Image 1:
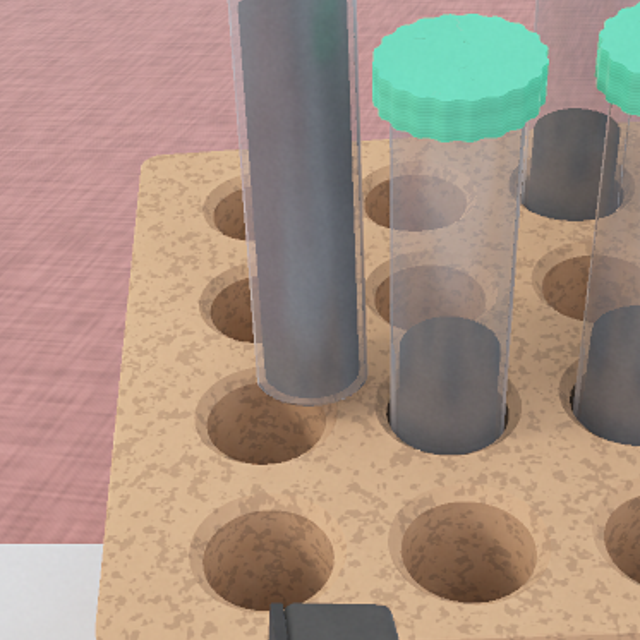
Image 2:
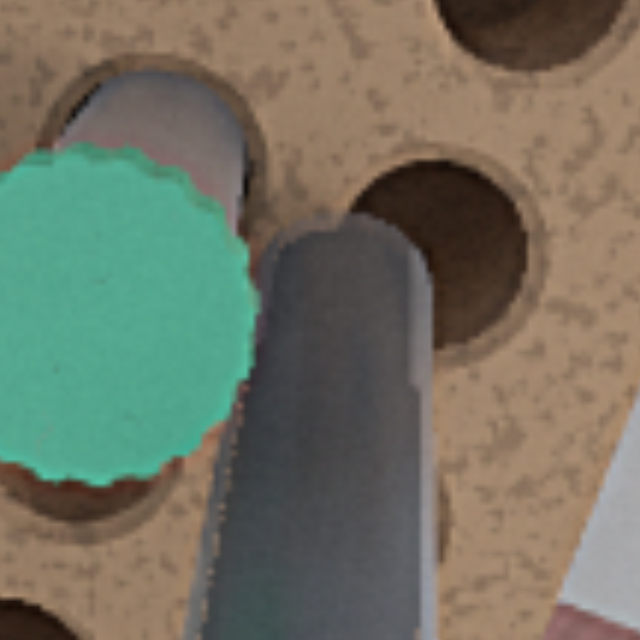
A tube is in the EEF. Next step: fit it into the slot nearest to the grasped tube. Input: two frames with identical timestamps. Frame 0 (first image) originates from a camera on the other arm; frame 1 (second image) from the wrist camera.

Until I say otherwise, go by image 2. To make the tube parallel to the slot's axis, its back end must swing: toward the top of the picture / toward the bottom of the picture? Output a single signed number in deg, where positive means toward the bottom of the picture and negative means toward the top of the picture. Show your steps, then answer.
Tip at [340, 292]
50 mm back along its center line: [318, 538]
If it were straight, that would be at [356, 432]
The difference has a component of 110.0 px toward the bottom of the picture
At about 11.56 px/mm, that's 110.0 / 11.56 = 9.5 mm
Its back end leans asin(9.5 / 50) = 11° that way, so its tip points toward the top of the picture
Answer: -11

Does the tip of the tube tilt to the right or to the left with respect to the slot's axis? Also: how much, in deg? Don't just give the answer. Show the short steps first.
Tip at [340, 292]
50 mm back along its center line: [318, 538]
If it were straight, that would be at [356, 432]
The difference has a component of 36.2 px to the left
At about 12.23 px/mm, that's 36.2 / 12.23 = 3.0 mm
Its back end leans asin(3.0 / 50) = 3° that way, so its tip points to the right
Answer: 3 deg right

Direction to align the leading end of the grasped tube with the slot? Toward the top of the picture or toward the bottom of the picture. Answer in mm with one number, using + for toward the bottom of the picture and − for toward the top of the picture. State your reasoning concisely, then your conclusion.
Tip at [340, 292], slot at [432, 259]
Gap along the axis ≈ 1.8 mm
Pushed straight in, it lands at [340, 289]
Its miss has a component of 29.4 px toward the bottom of the picture
Scale that way ≈ 9.21 px/mm
Offset = 29.4 / 9.21 = 3.2 mm
Answer: -3.2

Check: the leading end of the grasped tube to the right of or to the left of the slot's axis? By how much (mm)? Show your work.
Tip at [340, 292], slot at [432, 259]
Gap along the axis ≈ 1.8 mm
Pushed straight in, it lands at [340, 289]
Its miss has a component of 91.6 px to the left
Scale that way ≈ 9.37 px/mm
Offset = 91.6 / 9.37 = 9.8 mm
Answer: 9.8 mm left
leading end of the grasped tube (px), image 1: [312, 380]
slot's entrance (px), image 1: [265, 413]
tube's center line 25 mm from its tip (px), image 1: [305, 250]
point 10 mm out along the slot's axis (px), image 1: [261, 370]
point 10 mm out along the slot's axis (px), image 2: [439, 280]
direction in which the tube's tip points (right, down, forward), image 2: [0.07, -0.50, 0.86]
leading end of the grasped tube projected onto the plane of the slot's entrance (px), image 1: [312, 387]

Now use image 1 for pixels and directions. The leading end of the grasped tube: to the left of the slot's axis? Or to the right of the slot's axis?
right

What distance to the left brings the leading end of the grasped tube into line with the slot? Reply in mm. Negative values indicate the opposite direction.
8.5

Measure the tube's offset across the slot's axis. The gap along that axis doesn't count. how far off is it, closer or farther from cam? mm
farther, 5.7 mm

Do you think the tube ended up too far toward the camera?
No
